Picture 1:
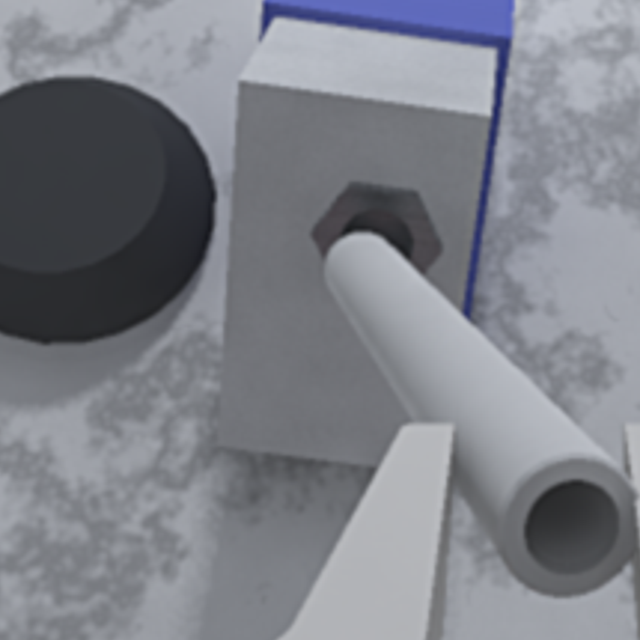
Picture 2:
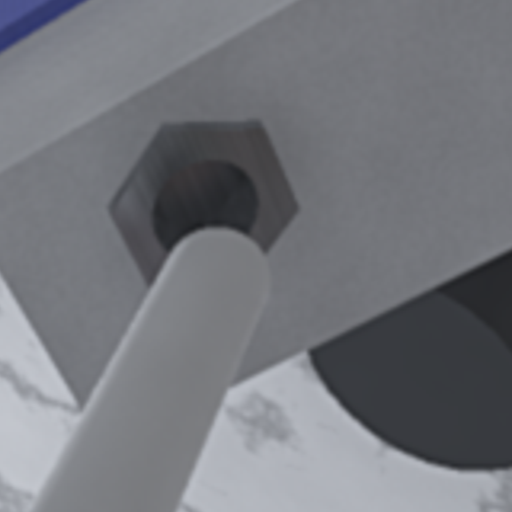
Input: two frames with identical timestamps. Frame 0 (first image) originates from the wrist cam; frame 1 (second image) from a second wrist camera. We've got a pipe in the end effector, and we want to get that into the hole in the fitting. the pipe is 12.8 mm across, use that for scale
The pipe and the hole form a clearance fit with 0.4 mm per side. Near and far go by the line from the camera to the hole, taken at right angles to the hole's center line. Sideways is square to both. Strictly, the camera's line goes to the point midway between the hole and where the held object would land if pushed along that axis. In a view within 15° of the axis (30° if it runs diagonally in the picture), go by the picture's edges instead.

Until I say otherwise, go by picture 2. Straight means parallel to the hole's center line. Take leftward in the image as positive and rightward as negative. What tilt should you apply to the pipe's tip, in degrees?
19°
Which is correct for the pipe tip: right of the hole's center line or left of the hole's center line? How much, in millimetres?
Left, 1.8 mm
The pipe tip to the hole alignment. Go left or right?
Right
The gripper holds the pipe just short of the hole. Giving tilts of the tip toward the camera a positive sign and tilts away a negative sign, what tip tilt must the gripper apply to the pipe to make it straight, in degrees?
+12°
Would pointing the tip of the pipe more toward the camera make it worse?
No
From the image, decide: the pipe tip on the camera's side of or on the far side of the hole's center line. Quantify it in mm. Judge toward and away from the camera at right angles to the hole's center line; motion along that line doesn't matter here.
Far side, 1.4 mm
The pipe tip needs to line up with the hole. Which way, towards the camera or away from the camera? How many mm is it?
Towards, 1.4 mm
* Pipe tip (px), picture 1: [361, 269]
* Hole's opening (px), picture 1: [376, 243]
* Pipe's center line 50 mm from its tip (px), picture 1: [412, 331]
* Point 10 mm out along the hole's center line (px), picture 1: [370, 268]
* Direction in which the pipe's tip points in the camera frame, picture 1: [-0.24, -0.16, 0.96]
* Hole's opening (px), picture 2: [205, 212]
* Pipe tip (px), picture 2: [217, 279]
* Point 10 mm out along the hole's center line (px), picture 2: [220, 247]
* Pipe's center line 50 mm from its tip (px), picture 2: [113, 490]
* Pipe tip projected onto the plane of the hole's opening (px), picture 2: [195, 227]
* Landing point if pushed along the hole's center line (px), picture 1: [370, 233]
